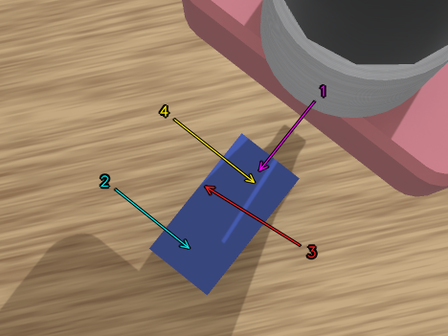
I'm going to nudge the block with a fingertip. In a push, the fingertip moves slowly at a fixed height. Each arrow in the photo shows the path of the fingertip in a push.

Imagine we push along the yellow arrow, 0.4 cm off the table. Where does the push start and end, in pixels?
From (174, 119) to (253, 182)

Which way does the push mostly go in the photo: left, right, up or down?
right

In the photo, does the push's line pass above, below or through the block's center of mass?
Above it

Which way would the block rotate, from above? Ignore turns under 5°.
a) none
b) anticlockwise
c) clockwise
c
